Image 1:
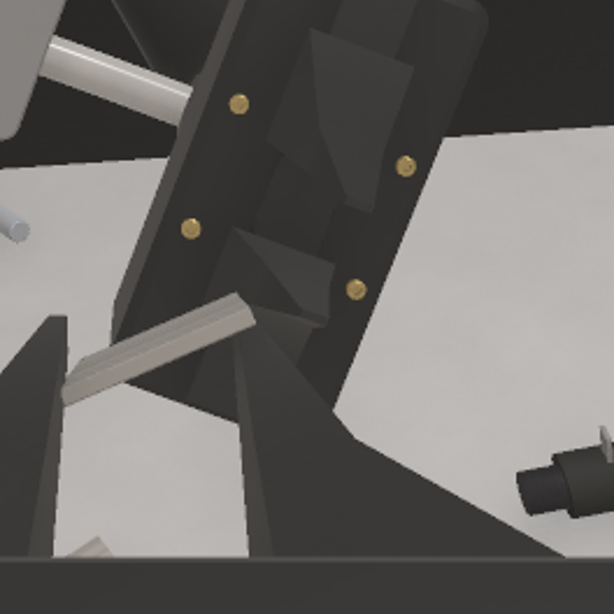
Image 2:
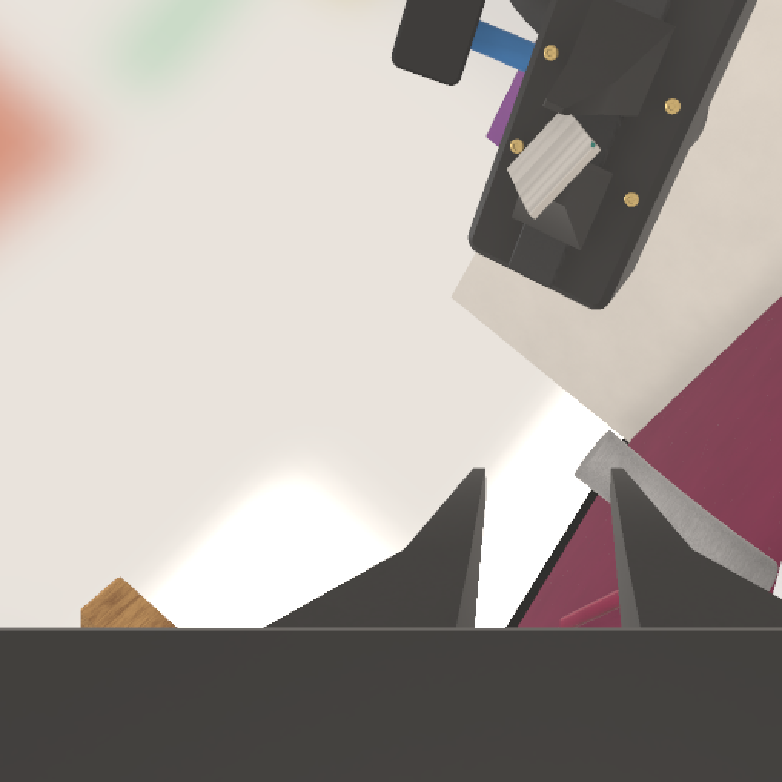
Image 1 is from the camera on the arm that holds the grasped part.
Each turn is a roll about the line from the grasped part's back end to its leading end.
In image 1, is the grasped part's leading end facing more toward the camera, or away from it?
away
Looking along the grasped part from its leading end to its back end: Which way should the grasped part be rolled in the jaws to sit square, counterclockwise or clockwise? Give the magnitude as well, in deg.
counterclockwise, 23°
